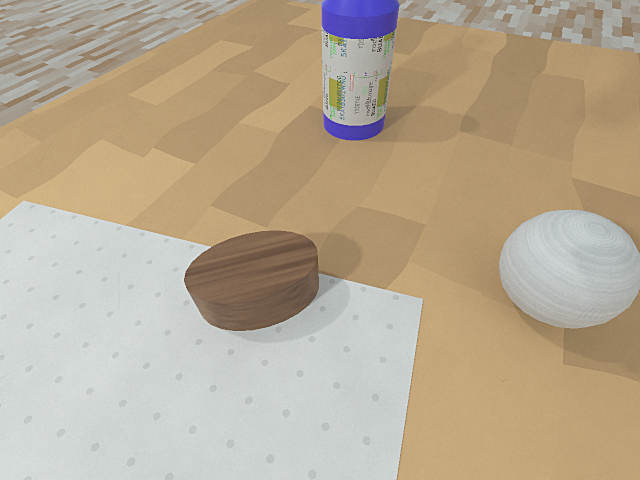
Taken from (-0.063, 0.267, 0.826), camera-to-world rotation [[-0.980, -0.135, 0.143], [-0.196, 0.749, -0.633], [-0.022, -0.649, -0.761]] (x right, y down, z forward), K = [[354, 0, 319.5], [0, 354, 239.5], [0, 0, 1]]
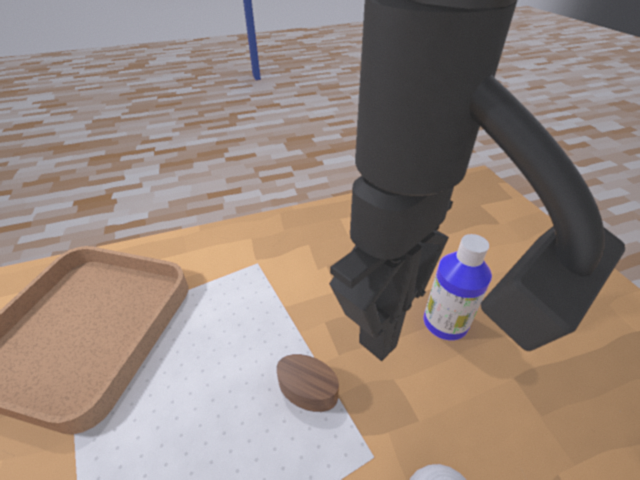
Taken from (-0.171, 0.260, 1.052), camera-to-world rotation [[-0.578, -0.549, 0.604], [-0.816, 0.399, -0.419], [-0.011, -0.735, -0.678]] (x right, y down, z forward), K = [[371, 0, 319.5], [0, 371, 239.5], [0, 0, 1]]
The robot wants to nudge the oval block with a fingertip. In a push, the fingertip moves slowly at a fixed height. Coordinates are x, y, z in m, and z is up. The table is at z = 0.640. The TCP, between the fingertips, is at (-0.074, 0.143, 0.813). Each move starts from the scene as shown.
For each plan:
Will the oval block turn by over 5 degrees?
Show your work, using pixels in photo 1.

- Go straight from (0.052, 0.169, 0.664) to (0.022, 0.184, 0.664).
Center of mass: (257, 279)
Path: (160, 268) to (199, 298)
Looking along the push, its line passes 0.030 m right of the center of mass.
Pushing on the right turns it counterclockwise.
Answer: Yes.

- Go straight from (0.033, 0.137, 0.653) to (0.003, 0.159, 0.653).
Center of mass: (257, 279)
Path: (219, 243) to (253, 278)
The line of the push goes through the center of mass.
That leaves almost no lever to turn it.
Answer: No.

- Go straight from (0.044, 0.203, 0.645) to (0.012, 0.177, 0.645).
Center of mass: (257, 279)
Path: (158, 341) to (230, 308)
Looking along the push, its line passes 0.004 m right of the center of mass.
That leaves almost no lever to turn it.
Answer: No.

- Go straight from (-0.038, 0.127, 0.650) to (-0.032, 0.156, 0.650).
Center of mass: (257, 279)
Path: (330, 248) to (312, 285)
Looking along the push, its line passes 0.030 m left of the center of mass.
Pushing on the left turns it clockwise.
Answer: Yes.

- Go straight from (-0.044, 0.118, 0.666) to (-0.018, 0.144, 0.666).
Center of mass: (257, 279)
Path: (342, 223) to (291, 249)
The line of the push goes through the center of mass.
That leaves almost no lever to turn it.
Answer: No.
